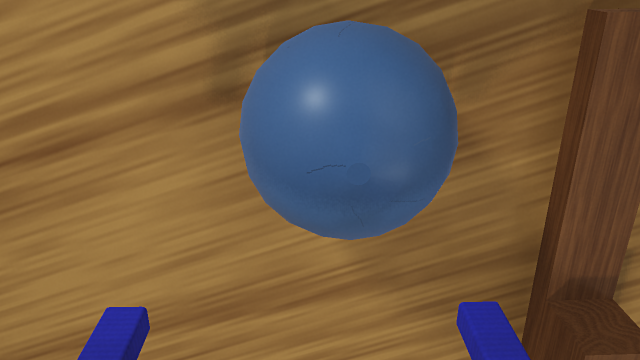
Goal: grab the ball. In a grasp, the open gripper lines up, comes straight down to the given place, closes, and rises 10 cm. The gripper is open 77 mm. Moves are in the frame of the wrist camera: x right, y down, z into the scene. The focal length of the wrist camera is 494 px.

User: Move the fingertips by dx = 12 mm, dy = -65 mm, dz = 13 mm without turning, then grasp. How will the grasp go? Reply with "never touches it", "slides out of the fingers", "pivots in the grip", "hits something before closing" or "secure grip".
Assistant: slides out of the fingers

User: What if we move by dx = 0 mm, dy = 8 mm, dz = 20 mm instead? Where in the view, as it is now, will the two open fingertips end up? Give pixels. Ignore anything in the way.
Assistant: (172, 326) and (438, 322)

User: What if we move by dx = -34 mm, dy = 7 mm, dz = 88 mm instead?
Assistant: (140, 275) and (320, 273)

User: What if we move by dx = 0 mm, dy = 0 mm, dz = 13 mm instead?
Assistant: (165, 304) and (443, 300)

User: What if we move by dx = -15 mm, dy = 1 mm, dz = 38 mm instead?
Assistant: (143, 288) and (380, 285)

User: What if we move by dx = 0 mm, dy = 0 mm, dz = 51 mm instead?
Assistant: (199, 277) and (417, 274)

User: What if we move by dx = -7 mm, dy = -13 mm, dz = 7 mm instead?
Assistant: (130, 261) and (423, 257)
